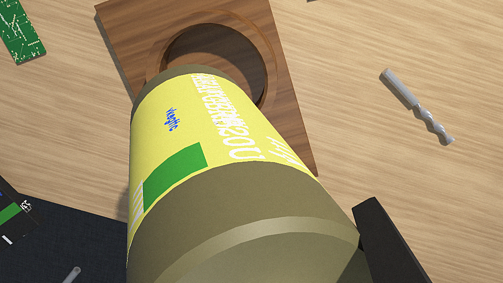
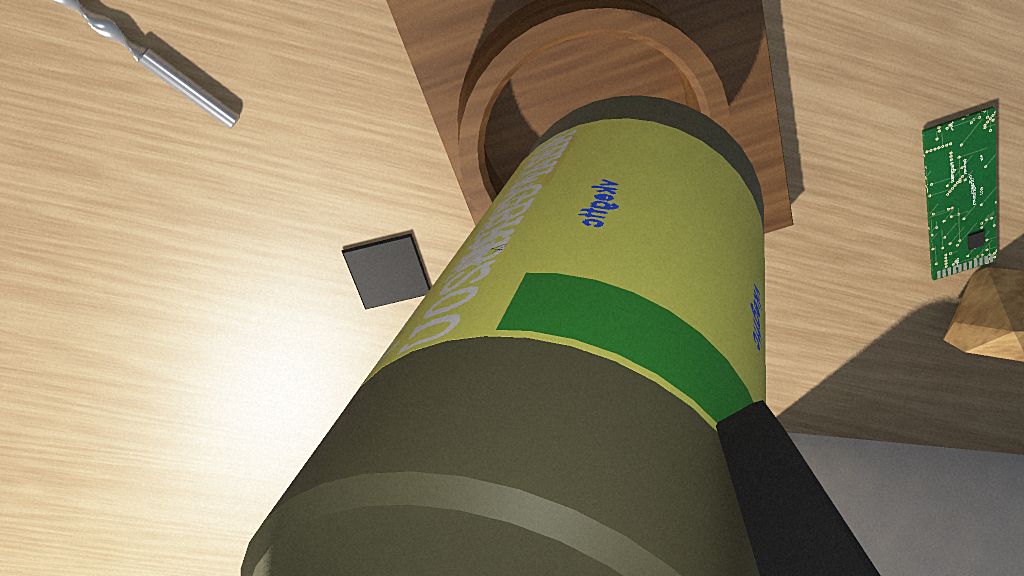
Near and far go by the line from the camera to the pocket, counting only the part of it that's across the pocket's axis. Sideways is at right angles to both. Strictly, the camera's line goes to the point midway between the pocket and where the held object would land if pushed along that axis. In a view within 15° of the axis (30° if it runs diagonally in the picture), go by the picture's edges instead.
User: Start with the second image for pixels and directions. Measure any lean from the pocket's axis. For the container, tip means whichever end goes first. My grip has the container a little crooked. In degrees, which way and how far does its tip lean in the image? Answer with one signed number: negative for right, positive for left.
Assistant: -17°
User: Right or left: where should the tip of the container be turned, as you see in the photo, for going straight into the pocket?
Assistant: left
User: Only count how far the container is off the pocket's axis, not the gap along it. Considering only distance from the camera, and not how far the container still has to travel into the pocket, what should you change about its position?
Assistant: Move it farther from the camera
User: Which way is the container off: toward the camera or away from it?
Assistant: Toward the camera, 4.6 mm.
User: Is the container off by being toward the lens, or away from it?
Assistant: Toward the lens, 4.6 mm.
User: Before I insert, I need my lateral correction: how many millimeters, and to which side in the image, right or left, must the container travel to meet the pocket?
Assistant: 2.9 mm, left
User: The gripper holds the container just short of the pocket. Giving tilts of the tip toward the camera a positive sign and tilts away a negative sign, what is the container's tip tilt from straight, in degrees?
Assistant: -10°
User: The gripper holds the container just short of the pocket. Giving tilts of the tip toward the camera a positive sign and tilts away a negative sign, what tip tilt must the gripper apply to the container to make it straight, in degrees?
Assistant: +10°
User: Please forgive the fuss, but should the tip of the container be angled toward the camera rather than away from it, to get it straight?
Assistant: Yes
